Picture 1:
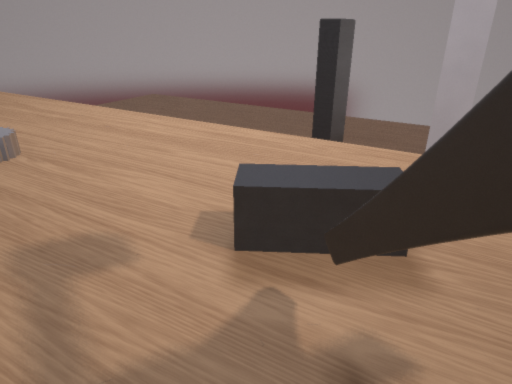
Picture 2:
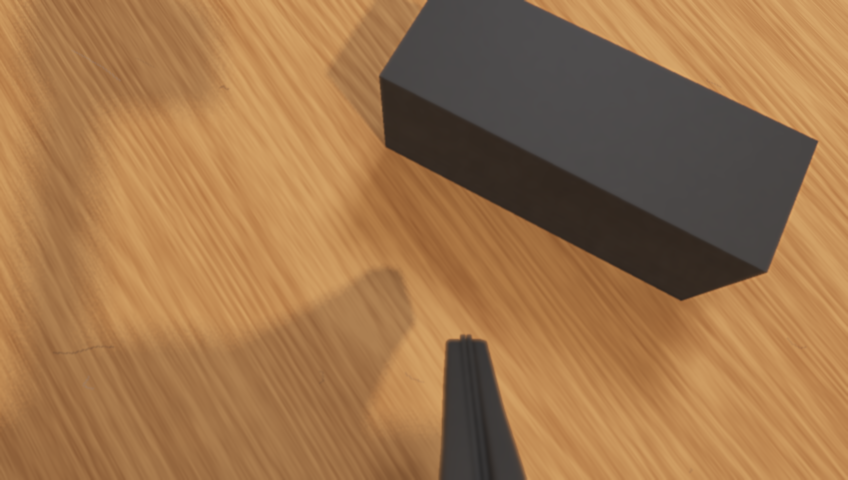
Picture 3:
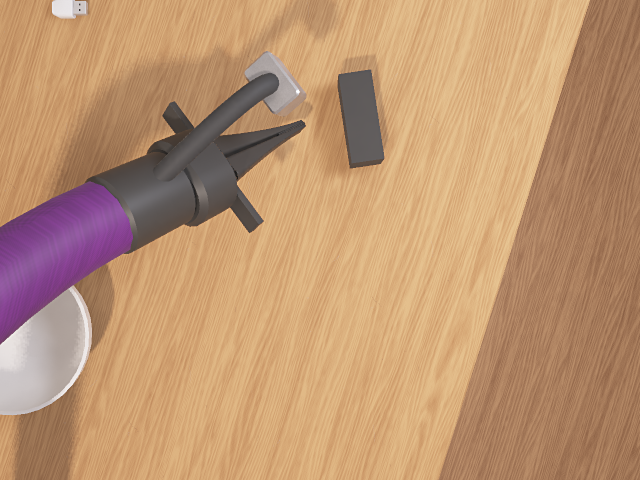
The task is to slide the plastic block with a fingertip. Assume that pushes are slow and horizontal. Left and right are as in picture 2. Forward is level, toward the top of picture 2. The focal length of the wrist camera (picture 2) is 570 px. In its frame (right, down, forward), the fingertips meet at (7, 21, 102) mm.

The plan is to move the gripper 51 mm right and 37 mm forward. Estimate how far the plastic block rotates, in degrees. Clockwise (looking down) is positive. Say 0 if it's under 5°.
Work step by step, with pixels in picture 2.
The push goes from (463, 358) to (717, 168).
In picture 2, it goes mostly right.
The center of mass is at (573, 144). Projected to the push's height, it's at (589, 120).
The push's line passes below the center of mass.
Pushing right, below the center of mass, turns it counterclockwise.
Answer: -26
